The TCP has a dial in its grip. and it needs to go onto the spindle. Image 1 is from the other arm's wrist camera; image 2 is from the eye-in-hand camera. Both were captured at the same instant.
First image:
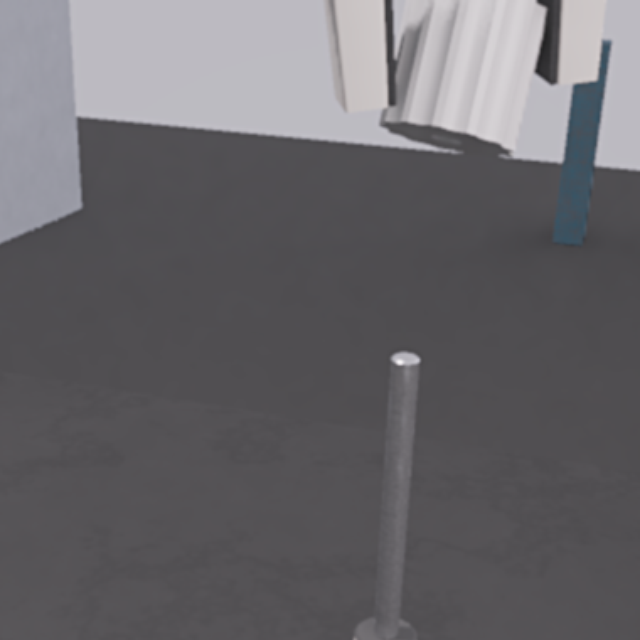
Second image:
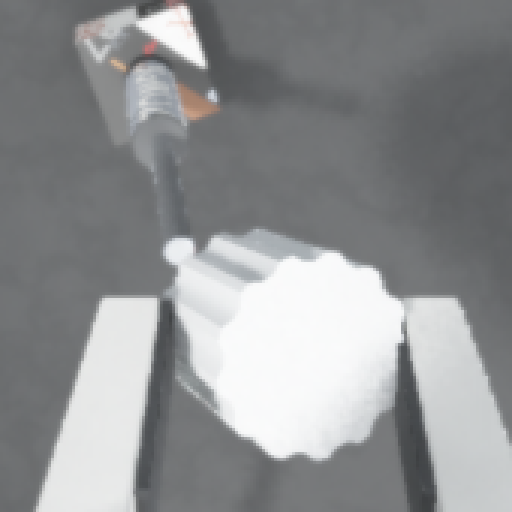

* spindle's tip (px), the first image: [405, 357]
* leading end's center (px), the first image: [446, 139]
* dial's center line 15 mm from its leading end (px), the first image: [466, 52]
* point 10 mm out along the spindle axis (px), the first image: [409, 304]
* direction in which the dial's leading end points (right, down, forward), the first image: [-0.22, 0.97, 0.12]
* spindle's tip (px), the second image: [179, 252]
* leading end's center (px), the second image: [244, 317]
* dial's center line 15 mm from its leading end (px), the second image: [287, 341]
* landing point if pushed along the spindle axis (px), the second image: [216, 215]
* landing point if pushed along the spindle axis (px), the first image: [429, 344]
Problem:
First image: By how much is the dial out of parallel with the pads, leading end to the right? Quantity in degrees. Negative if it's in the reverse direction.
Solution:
-21
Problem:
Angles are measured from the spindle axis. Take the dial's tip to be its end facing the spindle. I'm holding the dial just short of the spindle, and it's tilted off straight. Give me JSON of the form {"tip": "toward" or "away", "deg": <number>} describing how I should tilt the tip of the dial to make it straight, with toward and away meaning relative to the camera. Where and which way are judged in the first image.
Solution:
{"tip": "away", "deg": 18}
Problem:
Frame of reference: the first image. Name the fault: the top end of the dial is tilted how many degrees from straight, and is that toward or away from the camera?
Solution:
18 degrees away from the camera
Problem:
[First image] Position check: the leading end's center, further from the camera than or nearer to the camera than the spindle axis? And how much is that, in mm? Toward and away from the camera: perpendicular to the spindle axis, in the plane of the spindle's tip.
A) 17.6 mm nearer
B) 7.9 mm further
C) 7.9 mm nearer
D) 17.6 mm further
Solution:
B
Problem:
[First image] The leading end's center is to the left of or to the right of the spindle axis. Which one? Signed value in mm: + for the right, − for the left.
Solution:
4.3
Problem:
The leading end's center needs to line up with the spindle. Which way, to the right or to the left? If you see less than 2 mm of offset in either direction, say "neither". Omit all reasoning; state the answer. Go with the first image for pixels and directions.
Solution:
left
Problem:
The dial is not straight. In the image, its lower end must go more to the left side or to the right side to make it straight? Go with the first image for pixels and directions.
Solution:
right
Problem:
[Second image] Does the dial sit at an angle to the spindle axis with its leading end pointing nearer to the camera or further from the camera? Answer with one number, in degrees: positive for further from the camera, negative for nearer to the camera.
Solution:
12
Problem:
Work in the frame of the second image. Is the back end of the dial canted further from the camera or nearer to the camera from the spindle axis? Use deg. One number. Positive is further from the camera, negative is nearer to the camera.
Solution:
-12
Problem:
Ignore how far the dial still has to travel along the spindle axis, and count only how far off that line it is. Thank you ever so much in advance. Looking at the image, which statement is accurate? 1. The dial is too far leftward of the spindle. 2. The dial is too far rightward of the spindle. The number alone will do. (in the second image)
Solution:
2
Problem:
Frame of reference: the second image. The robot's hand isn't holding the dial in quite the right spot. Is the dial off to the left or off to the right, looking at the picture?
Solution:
It's off to the right.
